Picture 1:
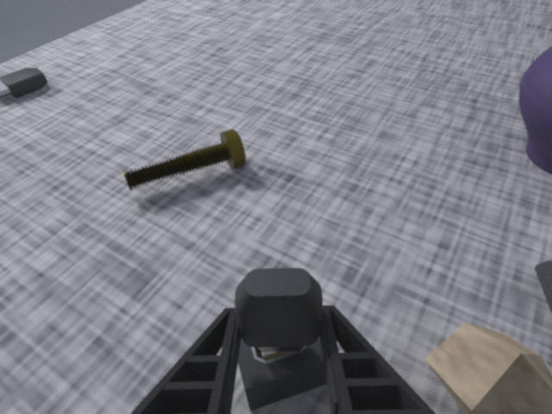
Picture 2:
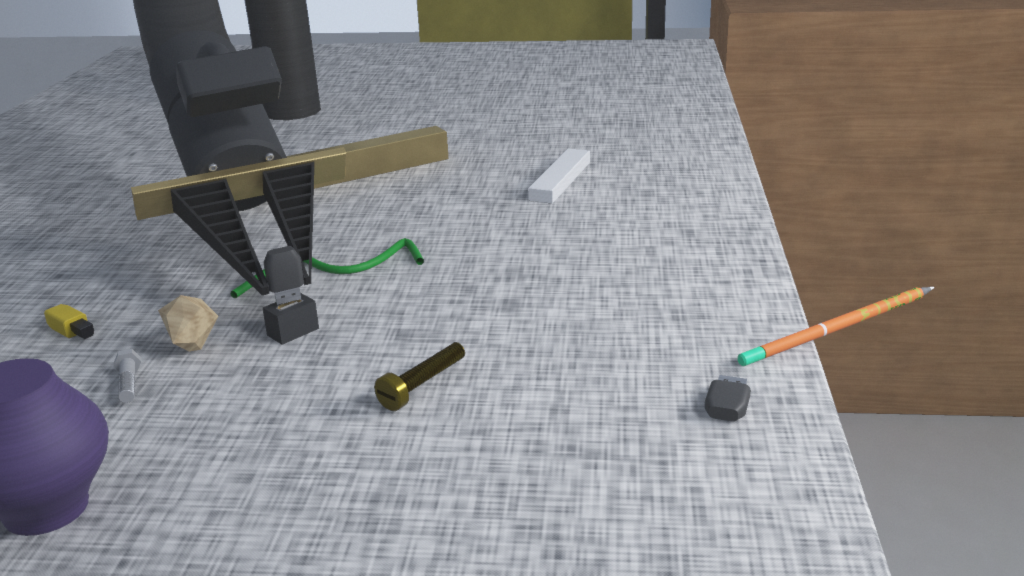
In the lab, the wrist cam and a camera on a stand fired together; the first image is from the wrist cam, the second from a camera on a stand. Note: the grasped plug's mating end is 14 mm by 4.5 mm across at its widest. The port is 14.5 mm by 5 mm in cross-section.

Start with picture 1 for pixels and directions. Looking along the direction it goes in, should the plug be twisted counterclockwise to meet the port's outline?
Yes.
